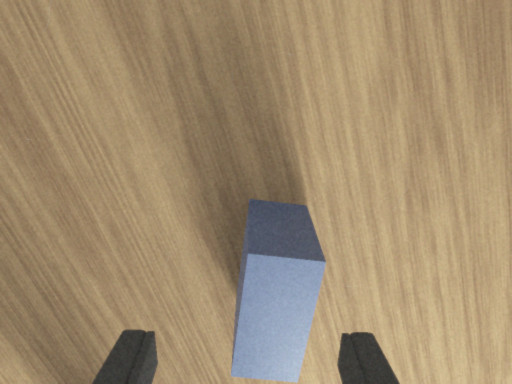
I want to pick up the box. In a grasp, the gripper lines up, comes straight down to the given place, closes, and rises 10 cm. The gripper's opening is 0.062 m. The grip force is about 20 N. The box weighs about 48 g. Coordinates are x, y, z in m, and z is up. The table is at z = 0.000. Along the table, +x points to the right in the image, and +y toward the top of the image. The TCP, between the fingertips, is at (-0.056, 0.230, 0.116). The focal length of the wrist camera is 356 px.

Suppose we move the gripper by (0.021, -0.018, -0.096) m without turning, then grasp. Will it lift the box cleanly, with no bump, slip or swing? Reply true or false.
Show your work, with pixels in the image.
Open fingertips: (234, 246) and (335, 248)
Their height above the table: 0.020 m
Way in: clear.
The fingers overlap it by 0.046 m from their tips.
Width at the pads: 0.039 m
Once gripped, the pads press on it about 10° from head-on.
Weight: about 48 g
Center of mass: (271, 284), 0.018 m horizontally from the middle of where it's gripped
The pads can hold that.
Answer: true

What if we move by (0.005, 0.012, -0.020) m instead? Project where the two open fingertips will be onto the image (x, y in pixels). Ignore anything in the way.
(179, 282) and (342, 284)

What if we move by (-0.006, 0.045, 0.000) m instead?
(120, 229) and (332, 232)
